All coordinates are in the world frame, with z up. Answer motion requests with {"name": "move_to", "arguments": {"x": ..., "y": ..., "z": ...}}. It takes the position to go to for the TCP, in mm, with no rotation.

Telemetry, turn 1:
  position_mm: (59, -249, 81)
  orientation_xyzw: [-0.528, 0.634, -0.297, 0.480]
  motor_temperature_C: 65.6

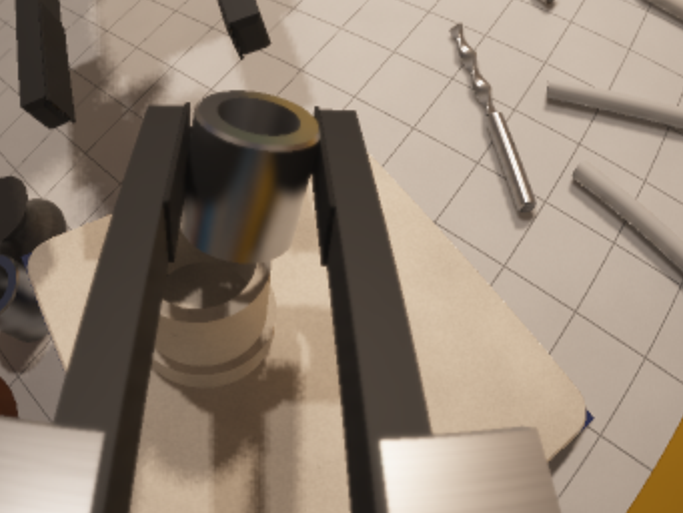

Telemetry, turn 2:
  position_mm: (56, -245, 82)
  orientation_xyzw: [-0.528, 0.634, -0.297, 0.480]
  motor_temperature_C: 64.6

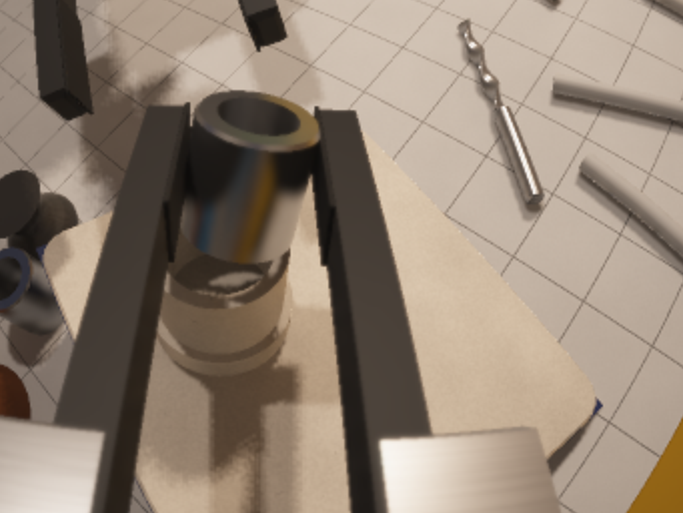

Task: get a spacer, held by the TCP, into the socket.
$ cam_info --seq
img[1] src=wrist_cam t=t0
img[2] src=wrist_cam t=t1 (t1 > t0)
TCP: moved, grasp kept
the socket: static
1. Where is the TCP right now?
(56, -245, 82)
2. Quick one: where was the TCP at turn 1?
(59, -249, 81)
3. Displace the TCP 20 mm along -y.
{"name": "move_to", "arguments": {"x": 56, "y": -265, "z": 82}}
